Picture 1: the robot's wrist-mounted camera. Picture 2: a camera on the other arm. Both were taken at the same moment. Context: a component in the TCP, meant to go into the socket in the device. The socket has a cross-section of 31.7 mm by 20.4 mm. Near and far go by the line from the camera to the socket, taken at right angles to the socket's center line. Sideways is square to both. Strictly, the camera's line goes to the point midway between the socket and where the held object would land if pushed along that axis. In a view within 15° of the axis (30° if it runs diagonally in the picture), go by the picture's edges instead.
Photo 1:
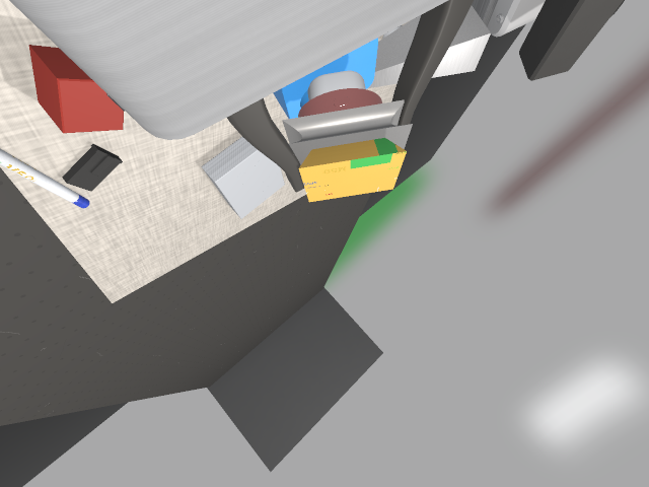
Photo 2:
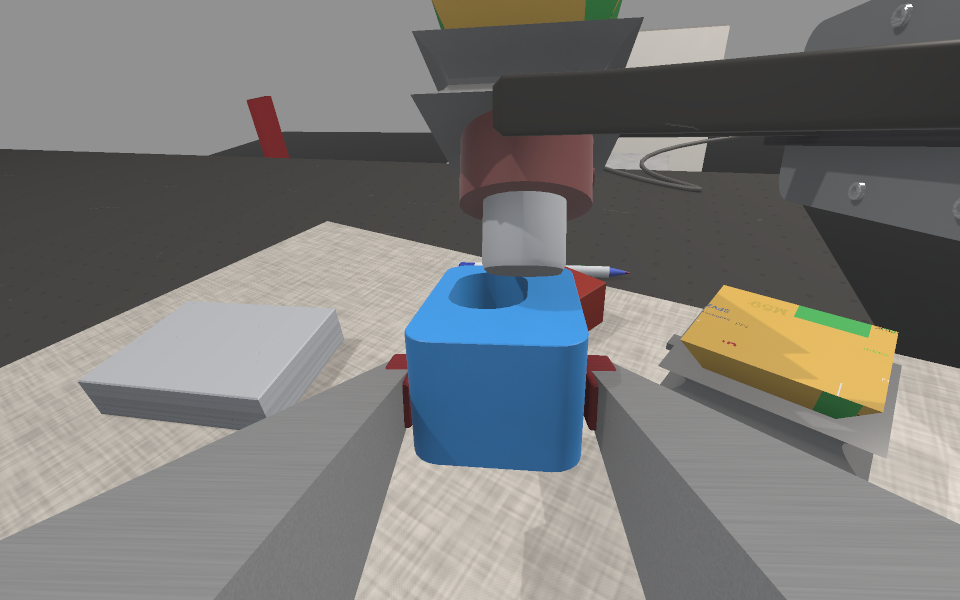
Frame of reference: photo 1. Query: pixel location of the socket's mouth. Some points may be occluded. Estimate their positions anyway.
(324, 93)
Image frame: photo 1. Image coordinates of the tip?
(335, 86)
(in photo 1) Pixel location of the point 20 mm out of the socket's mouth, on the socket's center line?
(341, 119)
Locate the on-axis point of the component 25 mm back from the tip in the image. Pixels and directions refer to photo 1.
(342, 125)
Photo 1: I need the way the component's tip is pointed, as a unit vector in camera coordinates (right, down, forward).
[-0.14, -0.97, 0.22]
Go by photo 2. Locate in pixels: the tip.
(523, 271)
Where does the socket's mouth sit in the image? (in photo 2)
(489, 288)
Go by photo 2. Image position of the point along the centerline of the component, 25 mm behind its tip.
(525, 174)
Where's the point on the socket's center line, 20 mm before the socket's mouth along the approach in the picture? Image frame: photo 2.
(488, 214)
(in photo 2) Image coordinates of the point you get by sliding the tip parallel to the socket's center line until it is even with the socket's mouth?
(523, 294)
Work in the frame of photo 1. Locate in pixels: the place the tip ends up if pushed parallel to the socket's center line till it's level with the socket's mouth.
(330, 78)
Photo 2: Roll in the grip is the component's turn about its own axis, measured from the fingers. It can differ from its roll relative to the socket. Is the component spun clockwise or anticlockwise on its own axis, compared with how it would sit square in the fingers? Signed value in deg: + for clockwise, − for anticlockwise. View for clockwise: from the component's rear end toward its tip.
0
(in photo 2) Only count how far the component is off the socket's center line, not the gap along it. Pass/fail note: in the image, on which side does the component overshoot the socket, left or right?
Right
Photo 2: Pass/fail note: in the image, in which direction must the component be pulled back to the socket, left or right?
Left
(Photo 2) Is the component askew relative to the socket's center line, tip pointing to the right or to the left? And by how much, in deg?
1 degree left
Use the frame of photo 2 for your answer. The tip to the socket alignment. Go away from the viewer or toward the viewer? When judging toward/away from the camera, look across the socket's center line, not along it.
Away
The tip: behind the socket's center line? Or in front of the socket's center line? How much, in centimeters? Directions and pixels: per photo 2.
0.52 cm in front
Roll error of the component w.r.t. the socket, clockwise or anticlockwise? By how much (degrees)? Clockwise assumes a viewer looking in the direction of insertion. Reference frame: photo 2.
0 degrees
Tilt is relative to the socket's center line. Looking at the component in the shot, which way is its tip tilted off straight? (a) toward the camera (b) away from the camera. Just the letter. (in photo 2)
a
